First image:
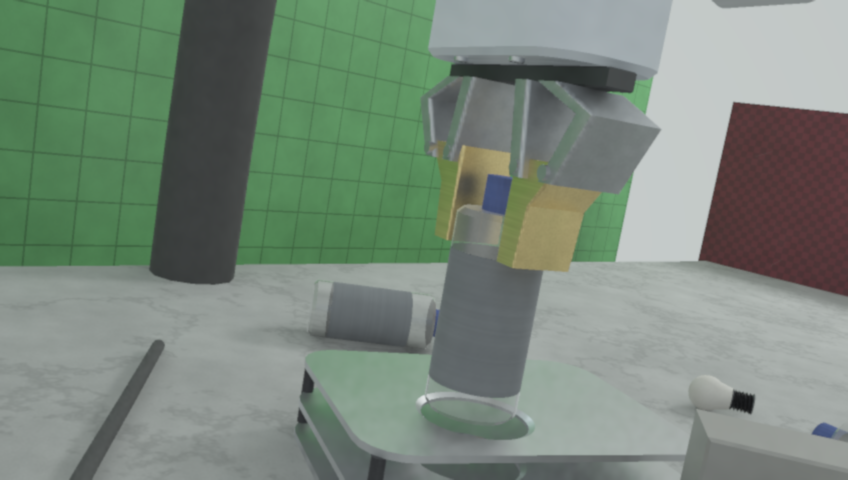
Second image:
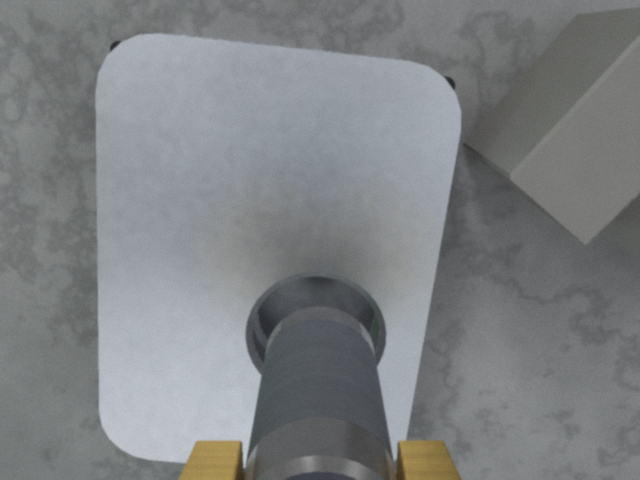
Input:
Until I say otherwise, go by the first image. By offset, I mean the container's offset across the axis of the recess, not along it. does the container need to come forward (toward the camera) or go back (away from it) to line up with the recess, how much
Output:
back, 3.2 mm
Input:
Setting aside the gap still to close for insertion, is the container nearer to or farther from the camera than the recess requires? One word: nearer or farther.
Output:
nearer
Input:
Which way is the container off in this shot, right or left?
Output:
It's off to the left.
